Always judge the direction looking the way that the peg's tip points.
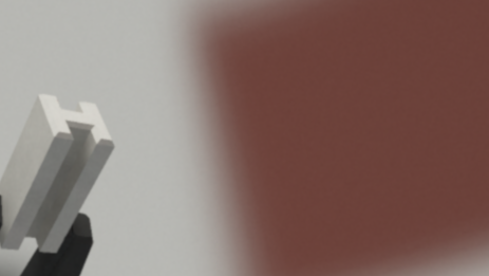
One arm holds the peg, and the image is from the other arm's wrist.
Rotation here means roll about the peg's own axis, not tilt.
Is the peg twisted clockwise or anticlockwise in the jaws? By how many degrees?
clockwise, 7 deg
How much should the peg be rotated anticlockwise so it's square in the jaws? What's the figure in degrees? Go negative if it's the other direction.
7
